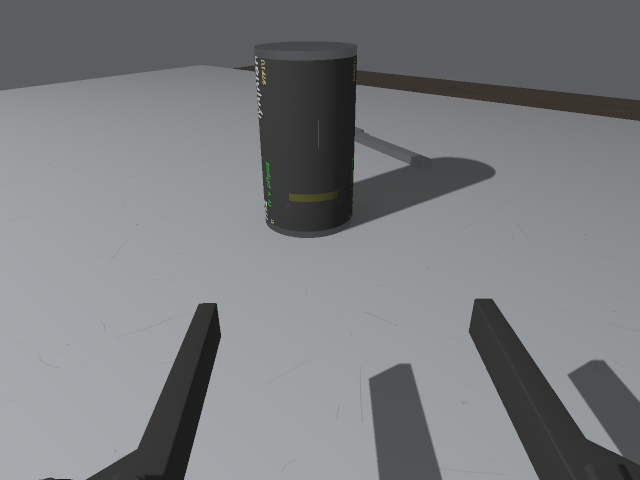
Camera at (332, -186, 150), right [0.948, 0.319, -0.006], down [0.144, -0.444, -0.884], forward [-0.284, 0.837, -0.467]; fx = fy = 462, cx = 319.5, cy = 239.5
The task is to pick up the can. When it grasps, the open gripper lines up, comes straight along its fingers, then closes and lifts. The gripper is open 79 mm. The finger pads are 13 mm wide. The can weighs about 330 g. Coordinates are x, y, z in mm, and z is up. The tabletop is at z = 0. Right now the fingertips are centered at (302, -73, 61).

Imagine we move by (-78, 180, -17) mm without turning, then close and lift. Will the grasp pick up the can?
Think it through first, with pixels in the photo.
Open fingertips: (251, 167) and (363, 166)
Their height above the table: 44 mm
Way in: clear.
The fingers overlap it by 24 mm from their tips.
Width at the pads: 63 mm
Once gripped, the pads press on it about 15° from head-on.
Weight: about 330 g
Center of mass: (307, 139)
The pads can hold that.
Answer: Yes
